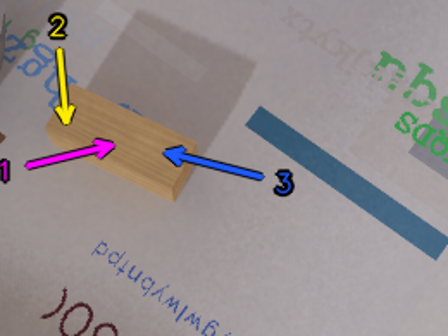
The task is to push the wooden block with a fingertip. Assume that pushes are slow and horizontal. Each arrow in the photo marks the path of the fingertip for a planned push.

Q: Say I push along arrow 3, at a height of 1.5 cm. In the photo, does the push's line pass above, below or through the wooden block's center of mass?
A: Through it

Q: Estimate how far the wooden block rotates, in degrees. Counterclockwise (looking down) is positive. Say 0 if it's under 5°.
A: 0
